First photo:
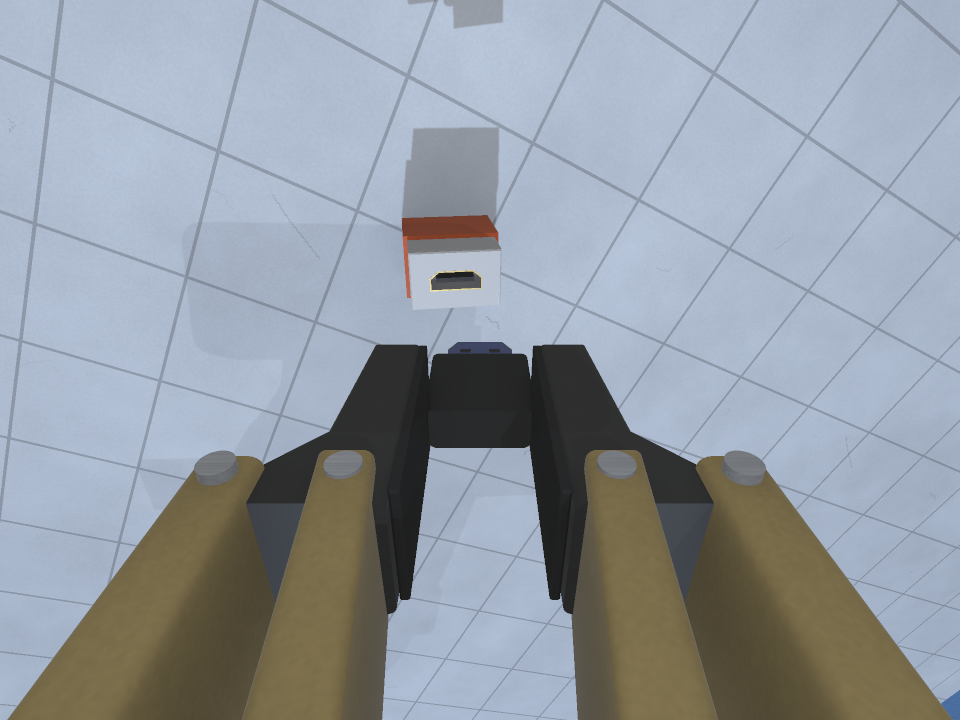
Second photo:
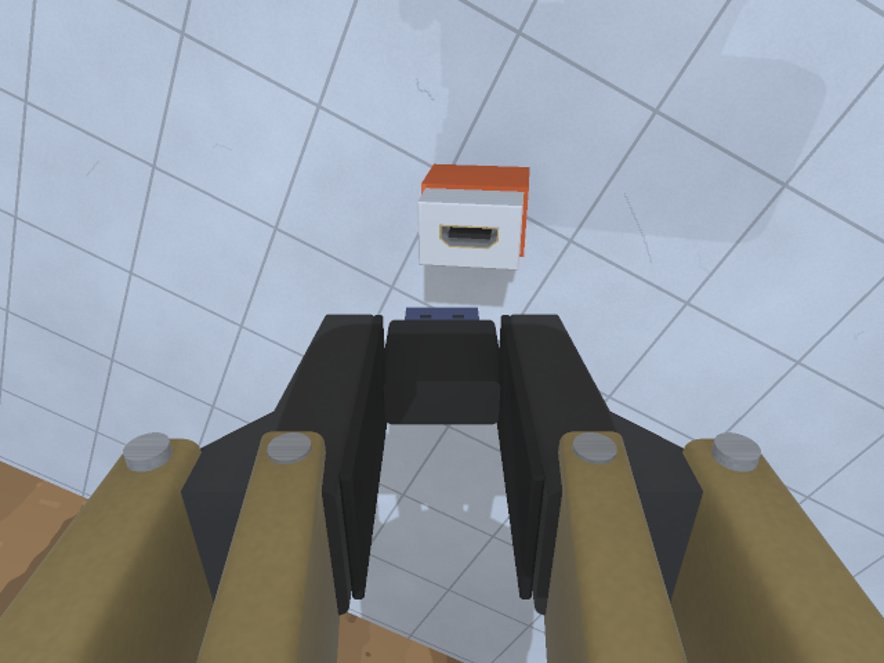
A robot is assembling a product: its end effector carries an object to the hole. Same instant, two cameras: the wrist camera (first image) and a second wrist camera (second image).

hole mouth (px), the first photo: x=456, y=280
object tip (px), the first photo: x=479, y=350
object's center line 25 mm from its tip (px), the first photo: x=479, y=416
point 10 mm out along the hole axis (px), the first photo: x=459, y=293
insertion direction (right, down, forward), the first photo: [-0.14, -0.48, 0.87]
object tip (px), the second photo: x=441, y=316
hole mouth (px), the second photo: x=468, y=237
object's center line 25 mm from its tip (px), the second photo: x=441, y=389
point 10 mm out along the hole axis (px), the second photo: x=464, y=251
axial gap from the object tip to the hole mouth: 45.0 mm
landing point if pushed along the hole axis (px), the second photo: x=465, y=237
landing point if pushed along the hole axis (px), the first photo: x=458, y=279
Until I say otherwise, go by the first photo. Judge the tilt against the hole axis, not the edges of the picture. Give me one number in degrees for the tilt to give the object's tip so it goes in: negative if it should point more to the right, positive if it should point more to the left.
+8°
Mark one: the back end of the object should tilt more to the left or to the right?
right
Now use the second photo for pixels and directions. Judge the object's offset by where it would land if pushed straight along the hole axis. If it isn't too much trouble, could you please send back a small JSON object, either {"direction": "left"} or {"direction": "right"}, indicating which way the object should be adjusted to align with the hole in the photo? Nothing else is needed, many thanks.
{"direction": "right"}
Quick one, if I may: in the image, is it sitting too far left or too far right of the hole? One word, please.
left
